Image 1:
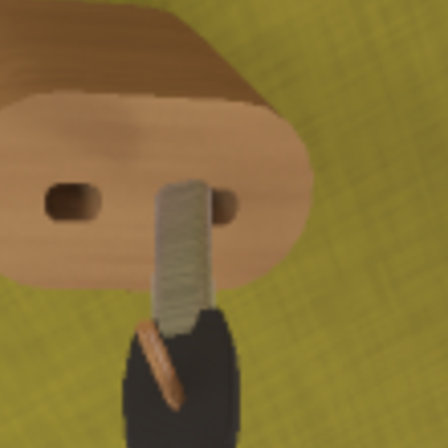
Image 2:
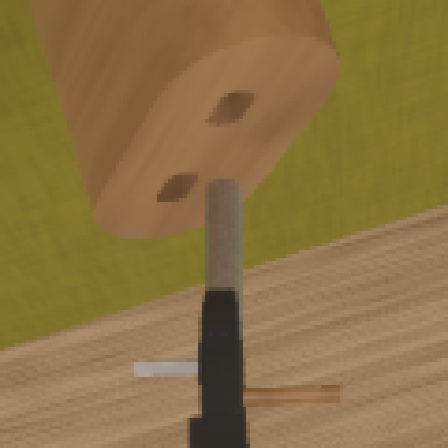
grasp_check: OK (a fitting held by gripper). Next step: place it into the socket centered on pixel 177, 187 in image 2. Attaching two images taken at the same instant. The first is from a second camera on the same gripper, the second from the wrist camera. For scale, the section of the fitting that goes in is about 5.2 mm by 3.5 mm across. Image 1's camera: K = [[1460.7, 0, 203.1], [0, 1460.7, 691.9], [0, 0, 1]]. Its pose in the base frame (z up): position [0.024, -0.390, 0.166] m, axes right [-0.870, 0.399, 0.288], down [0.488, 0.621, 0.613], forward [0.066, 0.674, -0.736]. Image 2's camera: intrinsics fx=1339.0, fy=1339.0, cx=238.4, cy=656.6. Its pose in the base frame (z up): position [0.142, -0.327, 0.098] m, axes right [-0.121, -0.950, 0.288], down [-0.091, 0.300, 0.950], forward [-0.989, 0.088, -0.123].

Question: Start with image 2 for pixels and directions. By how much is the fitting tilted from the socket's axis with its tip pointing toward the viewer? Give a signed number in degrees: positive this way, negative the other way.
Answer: -24

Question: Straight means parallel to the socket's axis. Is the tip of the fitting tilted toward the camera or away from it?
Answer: away

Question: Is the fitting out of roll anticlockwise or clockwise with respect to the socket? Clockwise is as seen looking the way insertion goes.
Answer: anticlockwise

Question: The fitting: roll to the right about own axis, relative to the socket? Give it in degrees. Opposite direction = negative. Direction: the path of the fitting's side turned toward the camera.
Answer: -26

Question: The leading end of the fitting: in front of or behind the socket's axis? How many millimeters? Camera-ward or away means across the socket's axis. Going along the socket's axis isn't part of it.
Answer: in front, 2.2 mm

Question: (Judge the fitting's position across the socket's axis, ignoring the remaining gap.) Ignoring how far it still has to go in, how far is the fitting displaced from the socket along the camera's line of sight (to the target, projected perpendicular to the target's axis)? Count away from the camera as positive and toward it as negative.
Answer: -2.2 mm

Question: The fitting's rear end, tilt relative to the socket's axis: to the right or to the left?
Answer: left

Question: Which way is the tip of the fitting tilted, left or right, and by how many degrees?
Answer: Right, 13 degrees
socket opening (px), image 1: [210, 207]
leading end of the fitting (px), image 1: [183, 195]
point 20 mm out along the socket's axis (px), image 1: [277, 292]
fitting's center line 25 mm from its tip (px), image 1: [182, 404]
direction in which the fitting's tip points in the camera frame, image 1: [0.00, -0.88, 0.48]
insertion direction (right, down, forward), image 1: [-0.29, -0.61, 0.74]
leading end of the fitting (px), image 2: [224, 198]
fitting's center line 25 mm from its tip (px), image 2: [222, 390]
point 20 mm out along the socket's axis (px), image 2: [232, 365]
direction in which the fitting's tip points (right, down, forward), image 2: [0.00, -0.88, 0.48]
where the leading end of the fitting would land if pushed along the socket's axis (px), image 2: [213, 164]
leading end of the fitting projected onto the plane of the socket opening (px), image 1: [172, 180]

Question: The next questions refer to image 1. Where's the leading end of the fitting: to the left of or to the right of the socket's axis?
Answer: left

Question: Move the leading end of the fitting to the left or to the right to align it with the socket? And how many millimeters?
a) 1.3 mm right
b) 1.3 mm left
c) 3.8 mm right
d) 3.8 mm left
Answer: c
